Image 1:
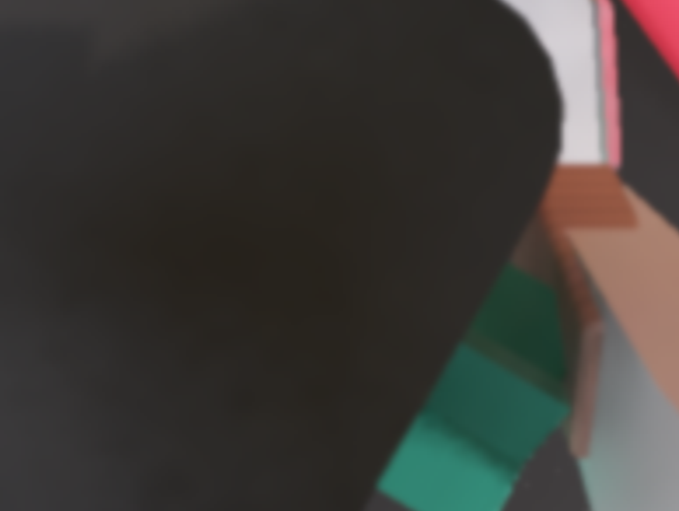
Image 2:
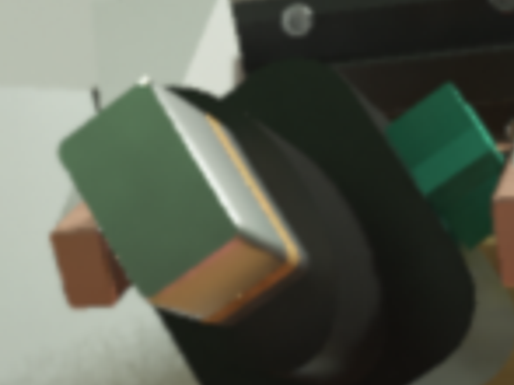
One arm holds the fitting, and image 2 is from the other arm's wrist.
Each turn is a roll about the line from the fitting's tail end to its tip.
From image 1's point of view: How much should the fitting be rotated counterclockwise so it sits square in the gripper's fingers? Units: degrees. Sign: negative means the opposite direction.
32

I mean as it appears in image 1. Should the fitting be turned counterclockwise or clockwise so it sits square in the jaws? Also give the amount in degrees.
counterclockwise, 32°

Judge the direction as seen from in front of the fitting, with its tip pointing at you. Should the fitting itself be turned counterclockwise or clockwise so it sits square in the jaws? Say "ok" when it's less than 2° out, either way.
clockwise
